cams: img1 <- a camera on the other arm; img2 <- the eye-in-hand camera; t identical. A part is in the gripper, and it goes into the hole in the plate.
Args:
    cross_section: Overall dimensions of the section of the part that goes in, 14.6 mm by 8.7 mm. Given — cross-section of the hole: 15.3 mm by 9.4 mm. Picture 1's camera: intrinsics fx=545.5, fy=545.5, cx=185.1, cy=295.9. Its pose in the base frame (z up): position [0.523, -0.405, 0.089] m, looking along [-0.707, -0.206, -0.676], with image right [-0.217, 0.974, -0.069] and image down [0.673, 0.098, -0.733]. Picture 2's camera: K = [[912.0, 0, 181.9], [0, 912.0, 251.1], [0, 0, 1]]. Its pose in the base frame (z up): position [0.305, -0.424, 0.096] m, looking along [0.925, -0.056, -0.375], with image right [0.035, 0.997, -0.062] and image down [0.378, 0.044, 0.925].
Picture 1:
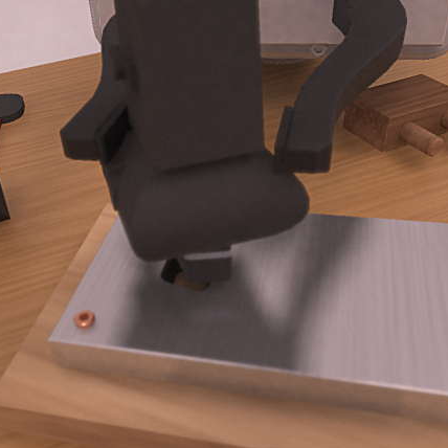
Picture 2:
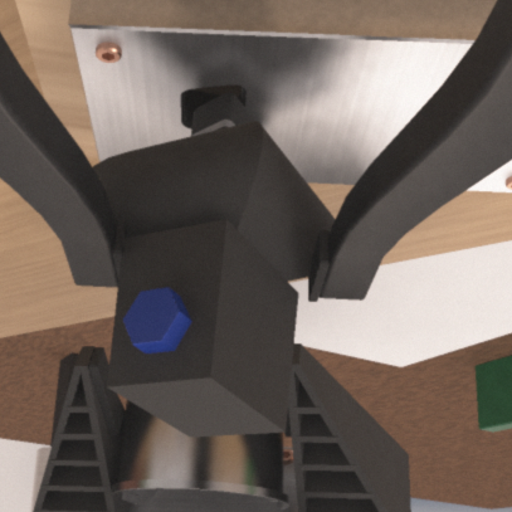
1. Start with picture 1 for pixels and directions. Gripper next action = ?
Swing the part's back end 6° to the near side, pivoting on its leading end. Roll it 29° clockwise, as seen from its back end. Shift the part 2.4 mm left and 2.2 mm to the far side. Then slide it straight in.
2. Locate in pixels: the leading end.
(202,265)
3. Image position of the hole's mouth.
(190,263)
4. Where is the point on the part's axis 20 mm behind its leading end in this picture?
(194,174)
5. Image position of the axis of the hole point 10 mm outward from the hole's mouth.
(187,223)
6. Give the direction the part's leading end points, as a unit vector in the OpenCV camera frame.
[0.09, 0.80, 0.60]
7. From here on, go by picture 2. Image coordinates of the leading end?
(229,120)
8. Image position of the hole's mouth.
(212,110)
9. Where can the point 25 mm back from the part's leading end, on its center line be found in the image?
(215,252)
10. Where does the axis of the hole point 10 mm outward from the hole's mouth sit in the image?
(209,164)
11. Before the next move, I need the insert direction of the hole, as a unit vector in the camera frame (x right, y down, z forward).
[0.06, -0.92, 0.38]
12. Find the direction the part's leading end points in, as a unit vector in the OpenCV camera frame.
[0.11, -0.88, 0.46]
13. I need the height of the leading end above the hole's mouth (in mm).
0.9
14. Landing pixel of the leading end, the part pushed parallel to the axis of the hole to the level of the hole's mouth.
(229,116)
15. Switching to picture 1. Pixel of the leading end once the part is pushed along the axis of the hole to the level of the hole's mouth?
(202,269)
